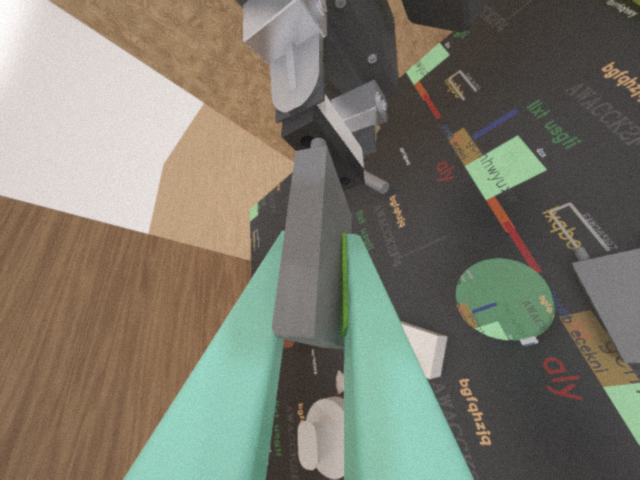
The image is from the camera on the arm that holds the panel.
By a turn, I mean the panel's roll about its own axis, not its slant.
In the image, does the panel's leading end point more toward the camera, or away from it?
Away

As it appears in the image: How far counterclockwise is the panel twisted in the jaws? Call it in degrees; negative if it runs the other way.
+18
